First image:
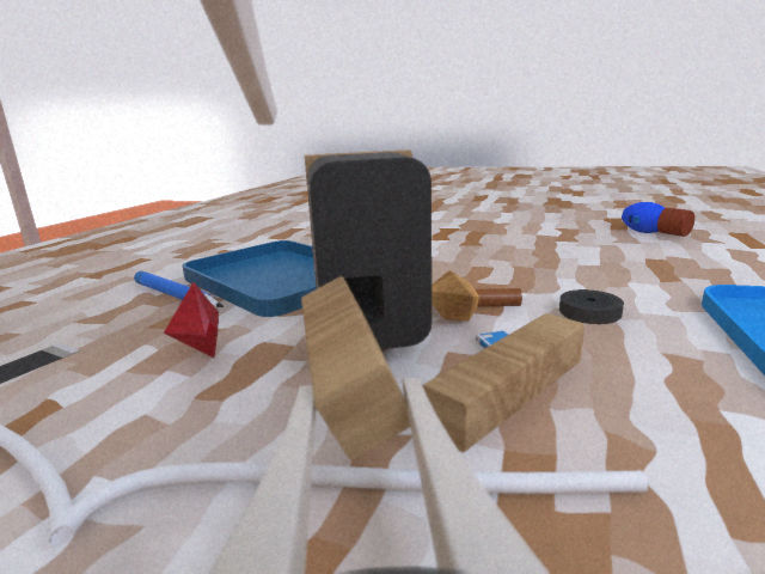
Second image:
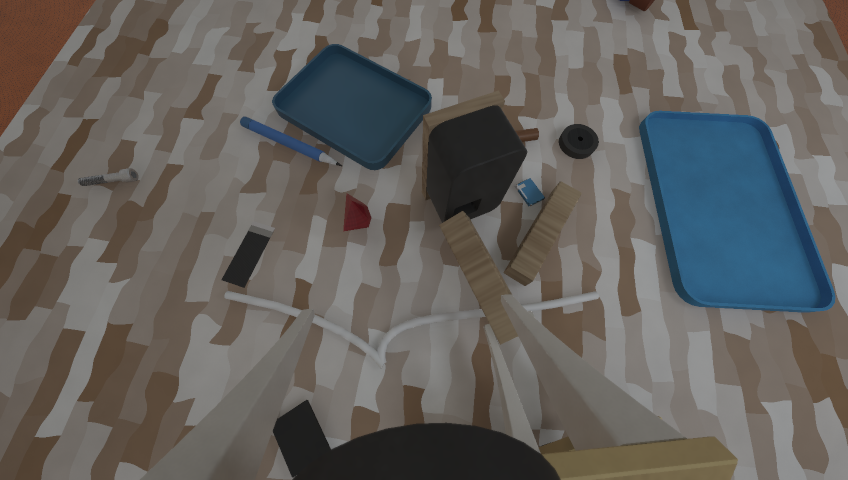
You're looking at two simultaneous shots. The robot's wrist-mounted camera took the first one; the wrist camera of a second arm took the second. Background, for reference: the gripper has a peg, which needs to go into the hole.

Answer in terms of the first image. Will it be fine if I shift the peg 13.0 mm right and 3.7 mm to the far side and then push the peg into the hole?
Not yet. Swing the peg's tail end 3 degrees to the far side, pivoting on its tip. Turn it 23 degrees clockwise, as seen from its tail end. Then make that move, and slide it straight in.

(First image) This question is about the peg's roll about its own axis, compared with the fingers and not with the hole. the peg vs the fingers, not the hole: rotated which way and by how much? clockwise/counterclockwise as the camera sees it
counterclockwise, 24°

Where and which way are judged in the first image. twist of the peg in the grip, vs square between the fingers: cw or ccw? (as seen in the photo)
ccw

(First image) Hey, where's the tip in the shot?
(332, 306)

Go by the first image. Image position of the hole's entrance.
(359, 300)

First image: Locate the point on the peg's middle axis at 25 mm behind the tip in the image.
(338, 324)

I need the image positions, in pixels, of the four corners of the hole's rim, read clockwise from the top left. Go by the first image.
(333, 279), (382, 274), (384, 320), (336, 325)

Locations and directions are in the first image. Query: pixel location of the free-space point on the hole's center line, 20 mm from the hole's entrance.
(365, 316)

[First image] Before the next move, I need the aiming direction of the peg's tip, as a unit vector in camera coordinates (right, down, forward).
[-0.20, -0.27, 0.94]

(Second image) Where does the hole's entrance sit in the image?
(466, 209)

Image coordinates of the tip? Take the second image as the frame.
(454, 221)

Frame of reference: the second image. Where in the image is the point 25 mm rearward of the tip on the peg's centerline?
(468, 248)

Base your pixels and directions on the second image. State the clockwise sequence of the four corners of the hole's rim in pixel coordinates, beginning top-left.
(454, 208), (482, 197), (476, 210), (451, 220)

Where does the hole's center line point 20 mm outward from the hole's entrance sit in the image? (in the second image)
(477, 230)

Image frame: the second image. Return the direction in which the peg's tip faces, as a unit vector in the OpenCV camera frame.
[-0.41, -0.84, 0.35]

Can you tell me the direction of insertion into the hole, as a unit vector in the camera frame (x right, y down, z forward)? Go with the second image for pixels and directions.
[-0.39, -0.87, 0.31]

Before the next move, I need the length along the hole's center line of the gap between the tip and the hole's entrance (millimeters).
6.3

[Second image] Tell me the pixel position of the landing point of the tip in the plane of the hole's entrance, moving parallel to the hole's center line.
(451, 215)

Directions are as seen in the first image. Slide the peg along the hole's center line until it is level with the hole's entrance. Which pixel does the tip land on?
(331, 301)
